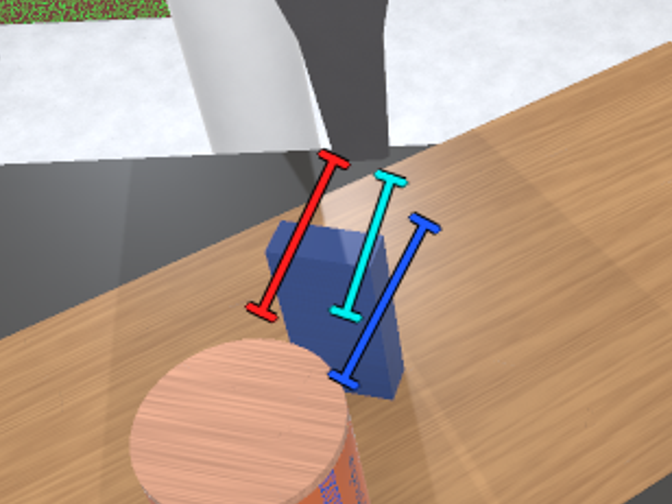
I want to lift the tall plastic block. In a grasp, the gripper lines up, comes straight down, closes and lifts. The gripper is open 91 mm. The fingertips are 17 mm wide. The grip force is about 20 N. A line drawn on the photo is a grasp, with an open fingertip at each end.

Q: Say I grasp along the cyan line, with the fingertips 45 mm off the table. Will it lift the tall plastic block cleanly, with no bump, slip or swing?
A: No
